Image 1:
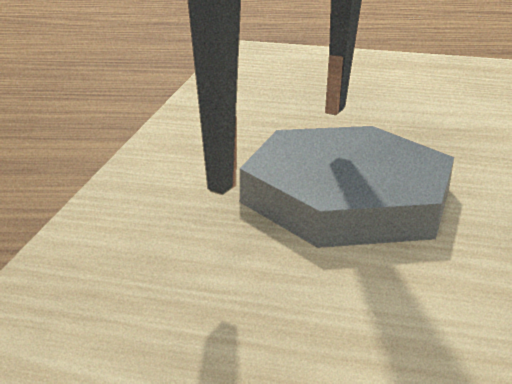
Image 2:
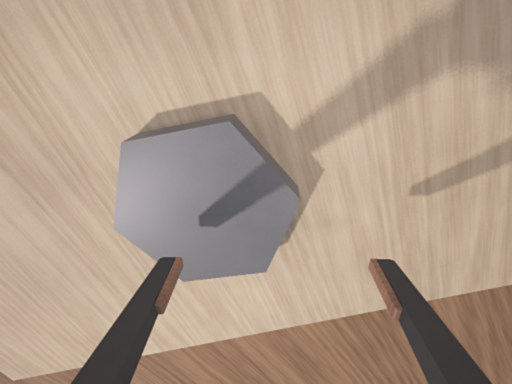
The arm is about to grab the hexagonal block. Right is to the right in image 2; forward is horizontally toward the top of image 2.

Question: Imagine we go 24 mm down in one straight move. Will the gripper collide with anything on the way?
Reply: Yes.
